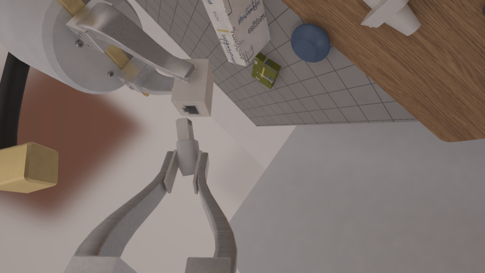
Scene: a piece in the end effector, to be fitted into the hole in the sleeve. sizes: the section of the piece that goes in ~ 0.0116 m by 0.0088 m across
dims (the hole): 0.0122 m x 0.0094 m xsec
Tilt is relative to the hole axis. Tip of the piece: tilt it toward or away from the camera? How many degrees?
Away, 8.5°

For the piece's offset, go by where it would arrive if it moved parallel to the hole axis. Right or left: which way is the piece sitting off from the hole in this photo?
left

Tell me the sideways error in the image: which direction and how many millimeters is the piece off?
Left, 4.2 mm

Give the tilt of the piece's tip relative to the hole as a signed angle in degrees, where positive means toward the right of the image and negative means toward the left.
-13.7°

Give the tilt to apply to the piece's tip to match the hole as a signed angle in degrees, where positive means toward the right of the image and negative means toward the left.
+13.7°

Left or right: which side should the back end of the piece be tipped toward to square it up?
Left
